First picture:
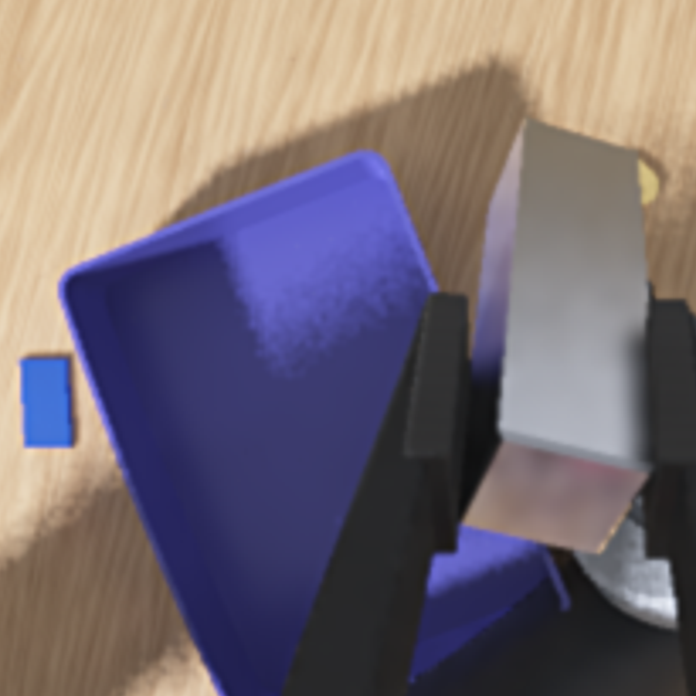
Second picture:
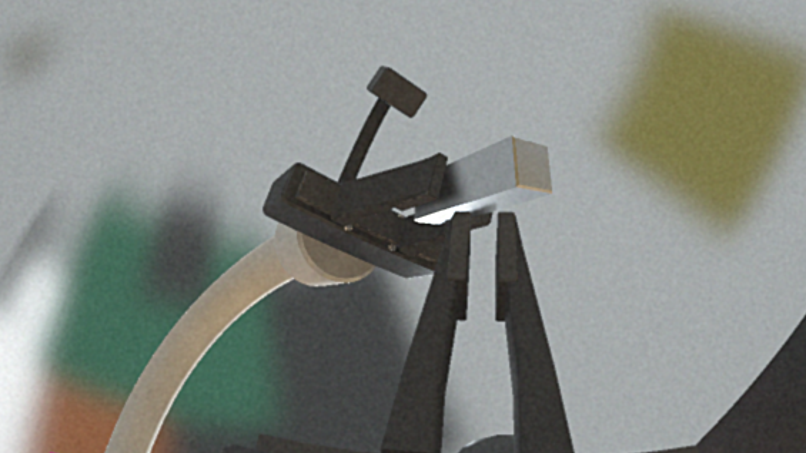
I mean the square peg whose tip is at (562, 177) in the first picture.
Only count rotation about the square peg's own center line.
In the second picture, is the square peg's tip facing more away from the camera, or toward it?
Toward
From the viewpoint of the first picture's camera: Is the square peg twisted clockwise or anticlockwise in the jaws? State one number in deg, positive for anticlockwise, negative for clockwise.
-18
